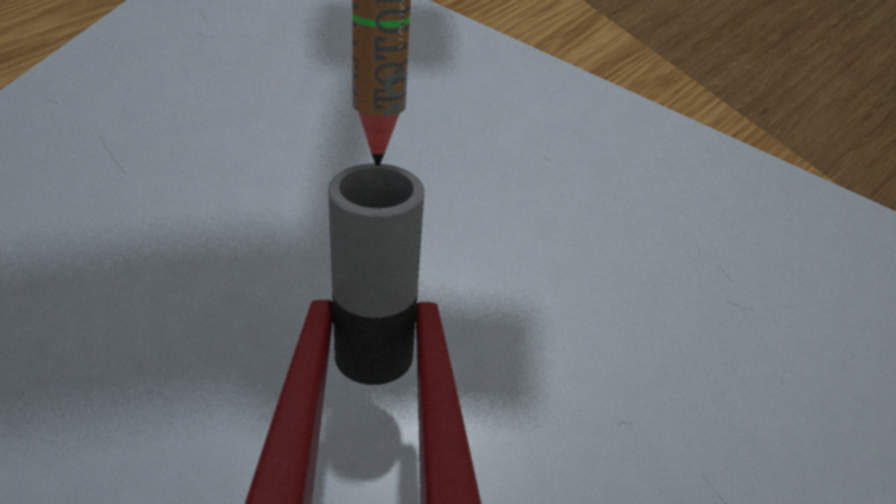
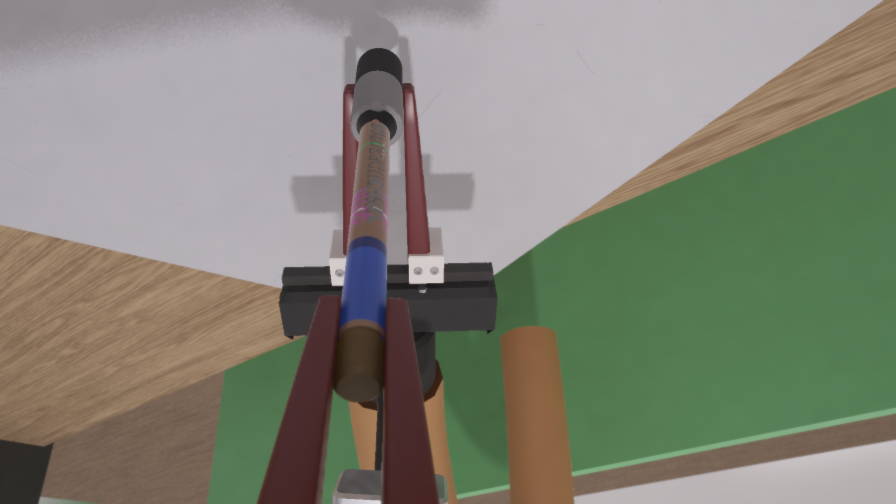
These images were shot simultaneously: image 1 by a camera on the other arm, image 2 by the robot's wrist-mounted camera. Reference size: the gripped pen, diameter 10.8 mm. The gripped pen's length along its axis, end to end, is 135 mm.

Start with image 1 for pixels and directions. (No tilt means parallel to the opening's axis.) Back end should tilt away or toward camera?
toward
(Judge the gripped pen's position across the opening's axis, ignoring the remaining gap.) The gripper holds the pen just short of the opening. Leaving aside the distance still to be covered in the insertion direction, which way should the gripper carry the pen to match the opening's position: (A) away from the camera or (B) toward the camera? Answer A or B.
B
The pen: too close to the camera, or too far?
Too far
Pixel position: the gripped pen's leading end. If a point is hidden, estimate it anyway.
x=377, y=165
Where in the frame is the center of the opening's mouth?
x=376, y=187
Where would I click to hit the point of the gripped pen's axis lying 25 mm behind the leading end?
x=380, y=46
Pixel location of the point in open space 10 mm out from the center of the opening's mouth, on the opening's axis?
x=377, y=144
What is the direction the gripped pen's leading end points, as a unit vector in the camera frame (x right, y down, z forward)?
[-0.08, 0.83, 0.55]
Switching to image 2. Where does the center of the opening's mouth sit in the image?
x=376, y=126
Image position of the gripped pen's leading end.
x=375, y=119
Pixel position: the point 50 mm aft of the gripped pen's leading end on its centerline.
x=371, y=186
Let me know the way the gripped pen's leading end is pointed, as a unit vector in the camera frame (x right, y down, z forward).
[-0.06, -0.58, 0.81]
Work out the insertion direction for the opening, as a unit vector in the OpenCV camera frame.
[-0.05, -0.64, 0.77]
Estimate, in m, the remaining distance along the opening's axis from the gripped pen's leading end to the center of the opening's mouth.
0.003 m
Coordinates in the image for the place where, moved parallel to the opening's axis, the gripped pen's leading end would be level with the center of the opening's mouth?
x=376, y=116
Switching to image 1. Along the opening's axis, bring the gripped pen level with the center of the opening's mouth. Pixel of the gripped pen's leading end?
x=377, y=175
